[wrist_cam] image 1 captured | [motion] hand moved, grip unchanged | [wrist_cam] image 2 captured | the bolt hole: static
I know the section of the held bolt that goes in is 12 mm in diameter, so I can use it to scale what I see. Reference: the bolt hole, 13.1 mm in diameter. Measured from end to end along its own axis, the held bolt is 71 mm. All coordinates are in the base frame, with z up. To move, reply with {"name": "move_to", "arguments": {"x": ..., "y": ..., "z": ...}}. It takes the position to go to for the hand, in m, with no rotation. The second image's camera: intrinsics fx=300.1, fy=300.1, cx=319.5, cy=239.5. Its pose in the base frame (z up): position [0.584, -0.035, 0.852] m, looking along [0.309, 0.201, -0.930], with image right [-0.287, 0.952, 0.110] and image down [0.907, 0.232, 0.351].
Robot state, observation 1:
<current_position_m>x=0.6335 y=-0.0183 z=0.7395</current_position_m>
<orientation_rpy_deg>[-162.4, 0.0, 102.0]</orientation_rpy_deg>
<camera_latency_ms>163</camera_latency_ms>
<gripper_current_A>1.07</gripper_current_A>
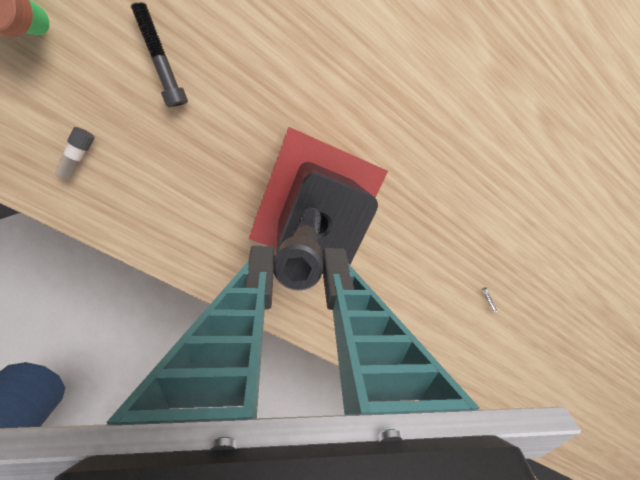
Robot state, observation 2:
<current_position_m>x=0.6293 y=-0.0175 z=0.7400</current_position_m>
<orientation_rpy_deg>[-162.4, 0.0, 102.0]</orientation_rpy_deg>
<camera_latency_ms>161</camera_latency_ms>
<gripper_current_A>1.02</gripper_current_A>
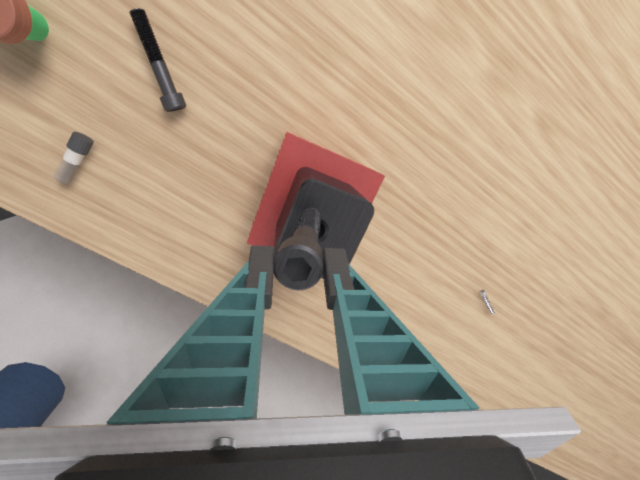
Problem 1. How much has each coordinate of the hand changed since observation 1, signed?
x=-0.0042 y=0.0008 z=0.0005
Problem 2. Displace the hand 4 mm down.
{"name": "move_to", "arguments": {"x": 0.6293, "y": -0.0175, "z": 0.7360}}
